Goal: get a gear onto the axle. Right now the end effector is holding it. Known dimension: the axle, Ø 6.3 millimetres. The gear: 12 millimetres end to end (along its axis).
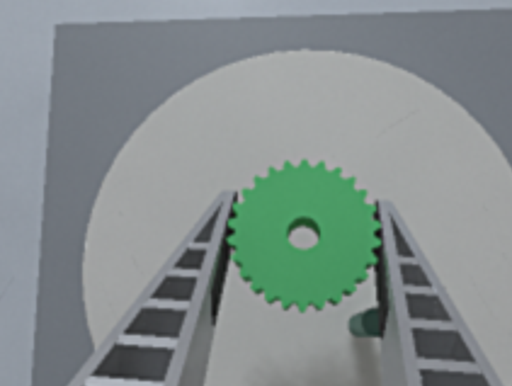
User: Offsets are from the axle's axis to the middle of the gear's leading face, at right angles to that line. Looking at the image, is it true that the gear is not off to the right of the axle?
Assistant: Yes
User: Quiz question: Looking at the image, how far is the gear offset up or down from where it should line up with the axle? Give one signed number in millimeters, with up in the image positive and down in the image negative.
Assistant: +17.2 mm
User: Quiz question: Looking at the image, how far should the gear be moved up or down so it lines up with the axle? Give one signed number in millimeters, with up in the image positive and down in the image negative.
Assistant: -17.2 mm
